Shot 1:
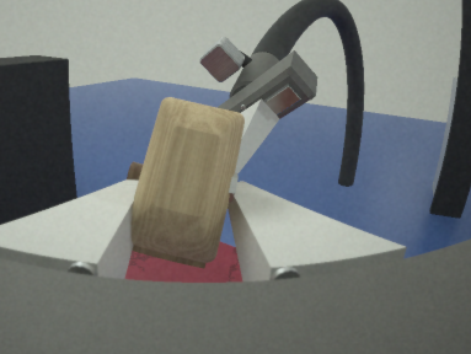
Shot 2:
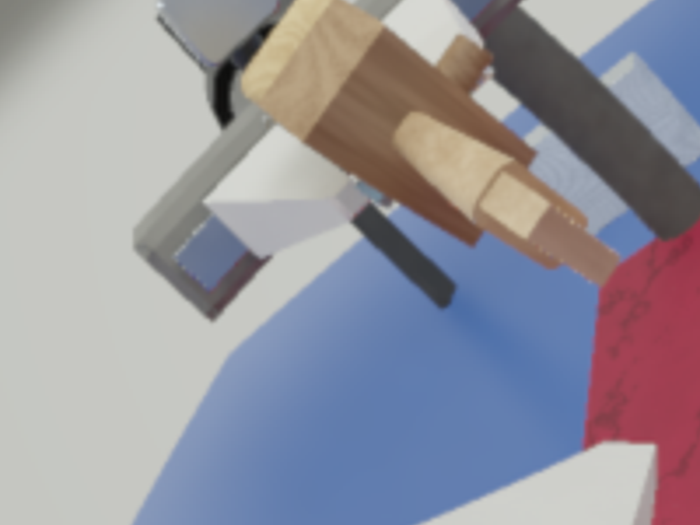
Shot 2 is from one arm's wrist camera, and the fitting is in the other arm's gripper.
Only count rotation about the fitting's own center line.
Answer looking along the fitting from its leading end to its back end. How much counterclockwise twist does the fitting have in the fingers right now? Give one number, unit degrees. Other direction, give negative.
12

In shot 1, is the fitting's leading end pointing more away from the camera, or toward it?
away
